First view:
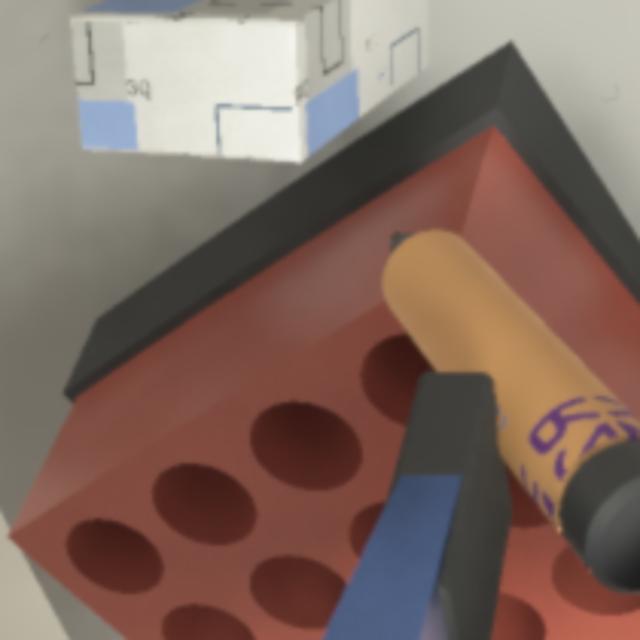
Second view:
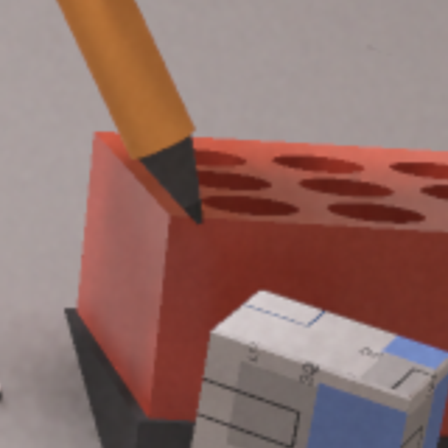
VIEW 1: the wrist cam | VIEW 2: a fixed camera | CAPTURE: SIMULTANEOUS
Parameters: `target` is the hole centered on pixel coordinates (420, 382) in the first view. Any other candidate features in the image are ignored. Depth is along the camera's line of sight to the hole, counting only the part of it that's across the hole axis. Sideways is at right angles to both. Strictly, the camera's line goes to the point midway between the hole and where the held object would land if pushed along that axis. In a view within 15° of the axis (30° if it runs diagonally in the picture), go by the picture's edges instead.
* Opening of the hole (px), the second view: [249, 205]
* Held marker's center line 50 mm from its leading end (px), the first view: [517, 380]
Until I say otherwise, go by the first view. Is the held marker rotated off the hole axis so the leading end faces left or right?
Left
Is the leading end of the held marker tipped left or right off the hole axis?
Left
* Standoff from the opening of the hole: 0 mm
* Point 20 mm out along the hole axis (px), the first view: [397, 469]
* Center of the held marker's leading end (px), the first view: [396, 236]
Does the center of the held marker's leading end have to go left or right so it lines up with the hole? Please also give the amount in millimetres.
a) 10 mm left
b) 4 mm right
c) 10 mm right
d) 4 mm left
c
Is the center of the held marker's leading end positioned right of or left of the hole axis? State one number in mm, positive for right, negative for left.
-10
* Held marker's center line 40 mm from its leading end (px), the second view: [111, 33]
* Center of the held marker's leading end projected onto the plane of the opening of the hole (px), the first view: [396, 234]
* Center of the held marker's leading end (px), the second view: [200, 223]
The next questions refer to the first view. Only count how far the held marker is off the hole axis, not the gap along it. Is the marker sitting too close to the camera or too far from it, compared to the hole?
Too close
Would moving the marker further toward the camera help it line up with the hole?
No
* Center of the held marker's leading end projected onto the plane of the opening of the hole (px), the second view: [200, 225]
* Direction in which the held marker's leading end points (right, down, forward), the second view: [0.44, 0.90, 0.06]
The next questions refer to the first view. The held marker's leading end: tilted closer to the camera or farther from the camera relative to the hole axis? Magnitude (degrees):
Farther, 20°
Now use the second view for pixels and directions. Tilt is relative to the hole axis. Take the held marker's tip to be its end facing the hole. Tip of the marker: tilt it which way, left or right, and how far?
30° to the left
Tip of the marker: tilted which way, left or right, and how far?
30° to the right
